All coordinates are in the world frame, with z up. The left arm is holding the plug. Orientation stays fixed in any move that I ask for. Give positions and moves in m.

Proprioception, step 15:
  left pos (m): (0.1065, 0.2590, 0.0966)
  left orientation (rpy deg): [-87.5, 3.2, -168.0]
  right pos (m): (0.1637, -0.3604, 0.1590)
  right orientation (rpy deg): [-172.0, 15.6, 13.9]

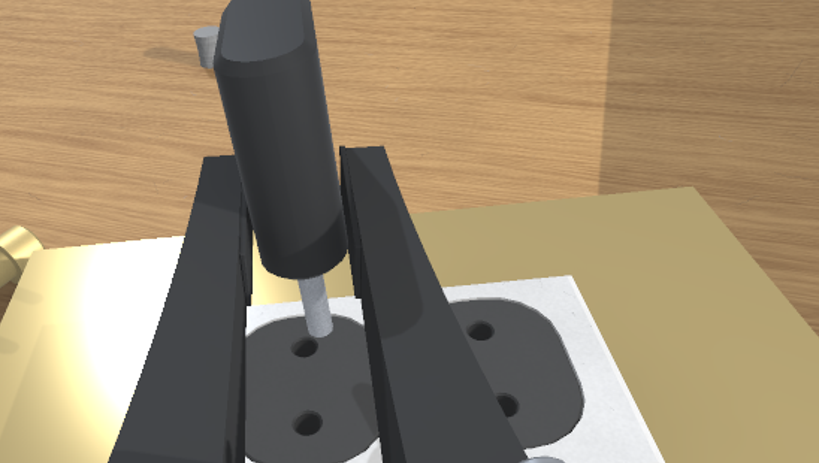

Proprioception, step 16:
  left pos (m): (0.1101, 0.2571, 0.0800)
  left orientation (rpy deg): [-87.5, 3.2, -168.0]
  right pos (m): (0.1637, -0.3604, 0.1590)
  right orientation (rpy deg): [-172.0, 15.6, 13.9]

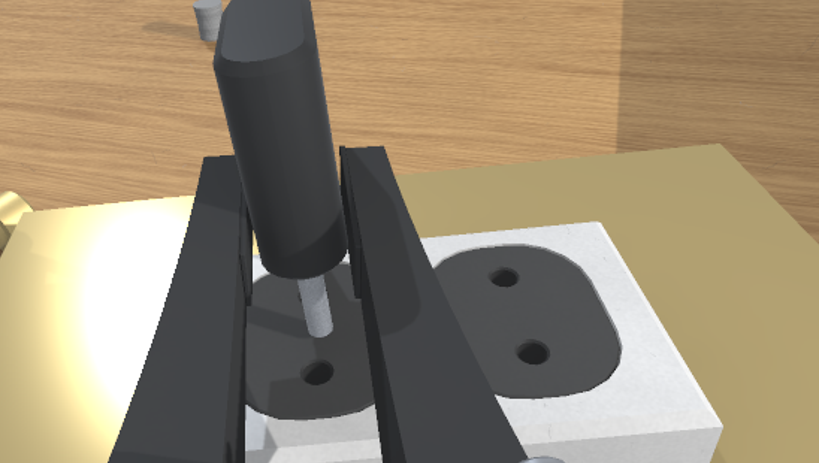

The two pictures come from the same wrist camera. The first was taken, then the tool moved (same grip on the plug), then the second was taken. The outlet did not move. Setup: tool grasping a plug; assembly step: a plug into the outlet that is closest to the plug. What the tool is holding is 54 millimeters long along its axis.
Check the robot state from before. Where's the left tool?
(0.1101, 0.2571, 0.0800)

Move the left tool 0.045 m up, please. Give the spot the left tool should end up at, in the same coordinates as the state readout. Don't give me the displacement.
(0.1101, 0.2571, 0.1250)
